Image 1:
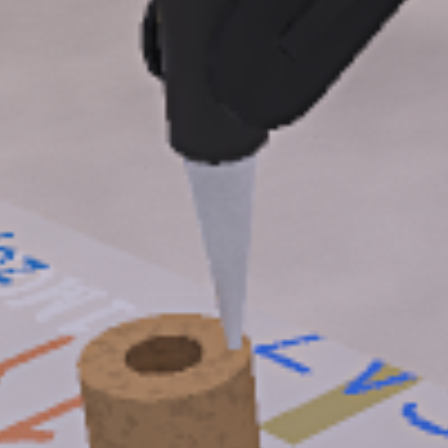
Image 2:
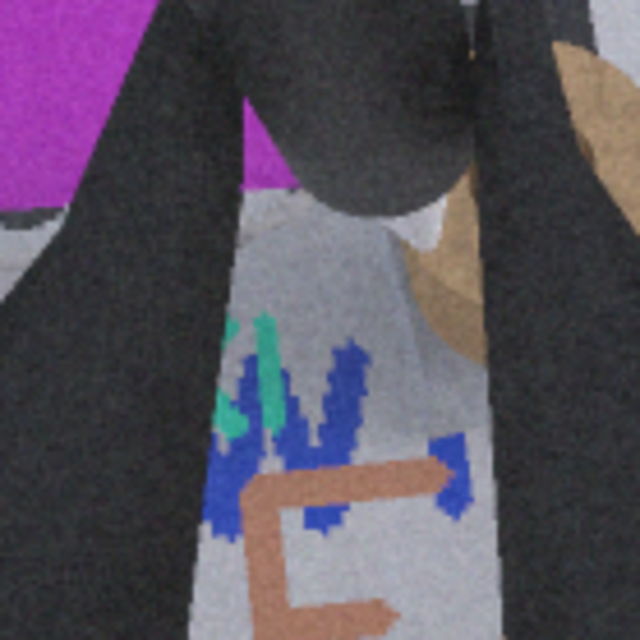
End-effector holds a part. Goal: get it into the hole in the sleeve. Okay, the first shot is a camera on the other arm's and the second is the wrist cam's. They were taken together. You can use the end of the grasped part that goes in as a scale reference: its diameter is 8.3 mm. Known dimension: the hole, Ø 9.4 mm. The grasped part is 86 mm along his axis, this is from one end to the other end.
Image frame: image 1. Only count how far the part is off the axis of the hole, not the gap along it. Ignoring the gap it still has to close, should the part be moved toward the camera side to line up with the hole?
No

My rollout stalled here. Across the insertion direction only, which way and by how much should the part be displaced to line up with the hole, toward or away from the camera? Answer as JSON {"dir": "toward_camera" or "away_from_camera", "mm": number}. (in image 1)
{"dir": "away_from_camera", "mm": 4.2}

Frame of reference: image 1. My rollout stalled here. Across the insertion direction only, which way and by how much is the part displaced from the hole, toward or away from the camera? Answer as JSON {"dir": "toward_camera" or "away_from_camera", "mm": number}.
{"dir": "toward_camera", "mm": 4.2}

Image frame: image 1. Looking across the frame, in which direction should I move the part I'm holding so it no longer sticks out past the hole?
To the left.

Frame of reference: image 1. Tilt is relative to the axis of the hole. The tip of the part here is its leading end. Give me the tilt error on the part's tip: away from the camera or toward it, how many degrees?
Away from the camera, 3°

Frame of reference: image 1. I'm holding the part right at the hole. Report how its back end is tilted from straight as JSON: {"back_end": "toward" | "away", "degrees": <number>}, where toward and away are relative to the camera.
{"back_end": "toward", "degrees": 3}
